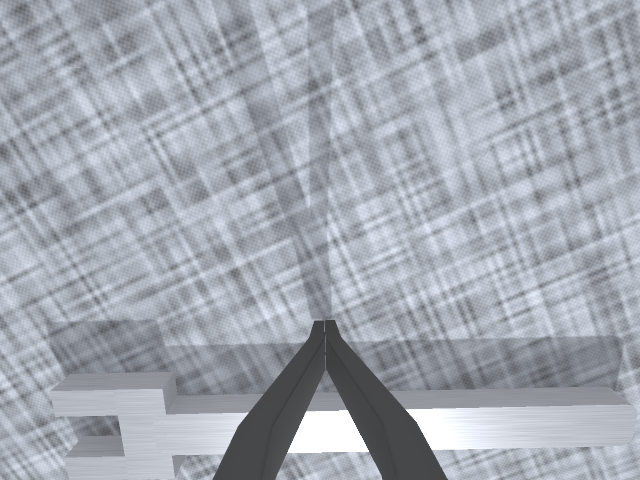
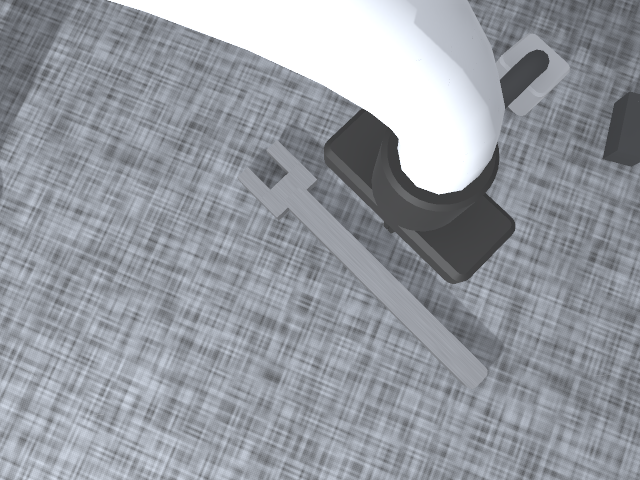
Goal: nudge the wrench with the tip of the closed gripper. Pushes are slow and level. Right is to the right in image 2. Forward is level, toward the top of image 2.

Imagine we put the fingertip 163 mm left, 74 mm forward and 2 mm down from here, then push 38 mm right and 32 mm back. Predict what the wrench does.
It slides along with almost no turn.
